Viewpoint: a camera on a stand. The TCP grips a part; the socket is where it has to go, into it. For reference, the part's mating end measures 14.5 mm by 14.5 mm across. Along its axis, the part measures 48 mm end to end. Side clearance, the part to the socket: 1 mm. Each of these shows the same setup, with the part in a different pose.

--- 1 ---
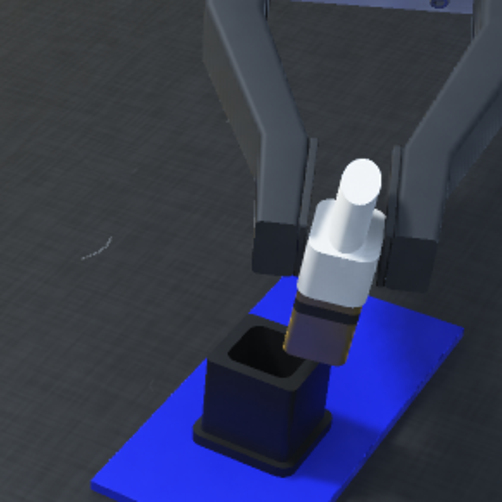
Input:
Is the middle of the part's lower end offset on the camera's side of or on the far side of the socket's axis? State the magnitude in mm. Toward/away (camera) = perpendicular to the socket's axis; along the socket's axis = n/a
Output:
4.0 mm to the camera's side
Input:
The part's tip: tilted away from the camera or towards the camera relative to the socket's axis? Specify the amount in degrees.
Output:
6° away
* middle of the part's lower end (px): (317, 341)
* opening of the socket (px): (270, 351)
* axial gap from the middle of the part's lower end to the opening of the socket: 7.7 mm

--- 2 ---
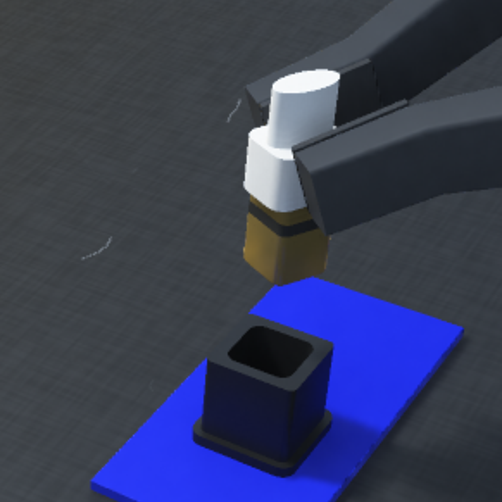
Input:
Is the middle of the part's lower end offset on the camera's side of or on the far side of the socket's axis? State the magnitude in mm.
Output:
1.9 mm to the far side
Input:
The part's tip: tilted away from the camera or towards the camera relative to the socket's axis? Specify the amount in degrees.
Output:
1° towards
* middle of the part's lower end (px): (284, 265)
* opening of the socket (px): (270, 351)
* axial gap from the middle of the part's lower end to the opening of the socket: 23.9 mm

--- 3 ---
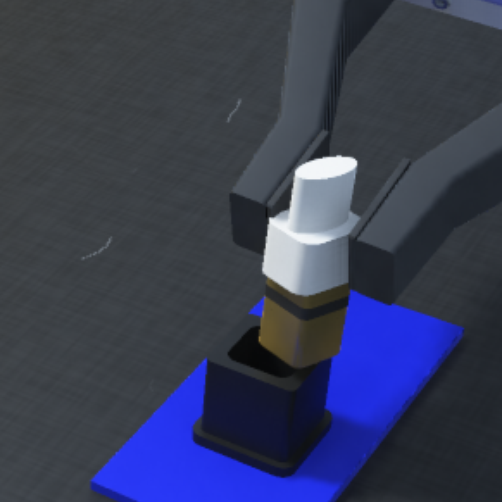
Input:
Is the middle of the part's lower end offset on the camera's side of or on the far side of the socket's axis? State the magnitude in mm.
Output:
1.7 mm to the camera's side
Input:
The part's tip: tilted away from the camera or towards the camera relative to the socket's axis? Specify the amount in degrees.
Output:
4° towards
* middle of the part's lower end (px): (298, 347)
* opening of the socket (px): (270, 351)
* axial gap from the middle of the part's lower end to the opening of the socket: 3.3 mm

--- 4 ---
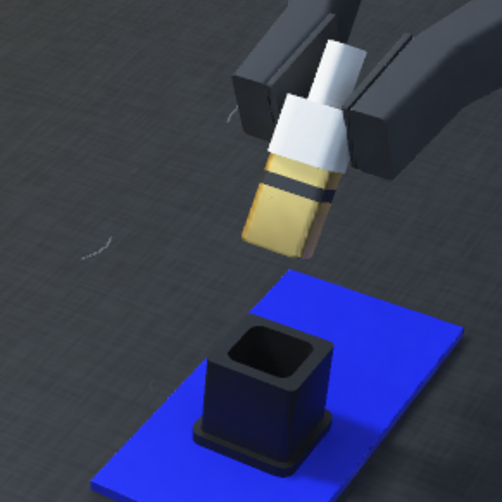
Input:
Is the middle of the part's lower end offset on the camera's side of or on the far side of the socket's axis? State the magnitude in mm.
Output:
2.9 mm to the camera's side
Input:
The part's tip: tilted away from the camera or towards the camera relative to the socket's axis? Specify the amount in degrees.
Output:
28° towards
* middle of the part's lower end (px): (275, 249)
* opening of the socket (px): (270, 351)
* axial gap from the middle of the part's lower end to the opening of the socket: 31.3 mm

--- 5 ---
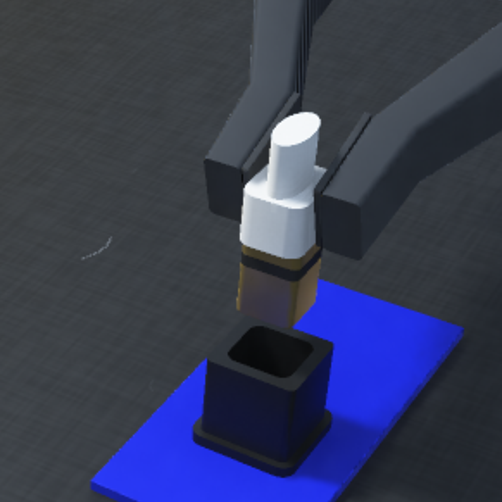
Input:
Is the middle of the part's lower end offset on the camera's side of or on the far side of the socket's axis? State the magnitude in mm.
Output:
0.0 mm
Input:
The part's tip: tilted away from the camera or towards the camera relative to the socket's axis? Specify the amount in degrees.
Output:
0°
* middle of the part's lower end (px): (275, 306)
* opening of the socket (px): (270, 351)
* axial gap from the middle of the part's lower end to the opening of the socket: 13.3 mm

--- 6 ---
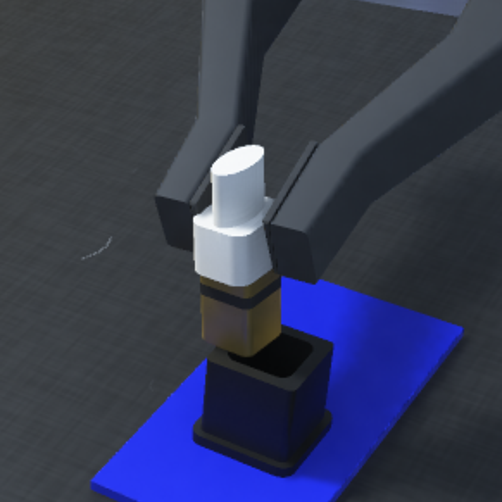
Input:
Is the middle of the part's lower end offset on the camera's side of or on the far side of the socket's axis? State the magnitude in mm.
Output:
3.3 mm to the far side
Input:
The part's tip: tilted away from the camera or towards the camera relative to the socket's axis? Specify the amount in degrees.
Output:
3° towards
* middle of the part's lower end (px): (241, 336)
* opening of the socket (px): (270, 351)
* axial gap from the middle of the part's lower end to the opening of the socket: 1.0 mm

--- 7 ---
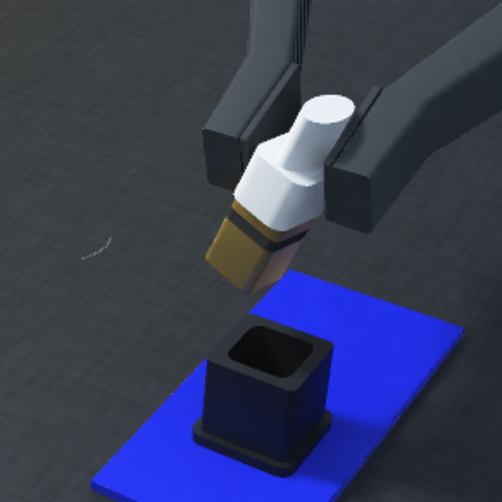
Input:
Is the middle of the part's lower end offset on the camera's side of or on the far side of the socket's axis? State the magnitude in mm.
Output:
3.9 mm to the far side
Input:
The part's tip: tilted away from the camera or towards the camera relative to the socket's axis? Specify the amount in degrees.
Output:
3° away
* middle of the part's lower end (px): (242, 268)
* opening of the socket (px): (270, 351)
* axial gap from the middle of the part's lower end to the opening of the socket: 20.4 mm

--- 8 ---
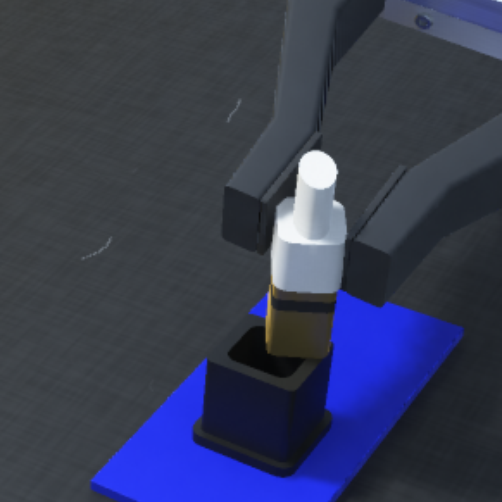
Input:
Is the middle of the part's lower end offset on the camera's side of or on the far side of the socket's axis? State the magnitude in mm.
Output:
5.6 mm to the far side
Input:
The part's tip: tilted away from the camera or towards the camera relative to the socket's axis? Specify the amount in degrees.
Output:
0°
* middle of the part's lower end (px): (296, 339)
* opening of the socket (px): (270, 351)
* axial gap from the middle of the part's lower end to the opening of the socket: 0.2 mm
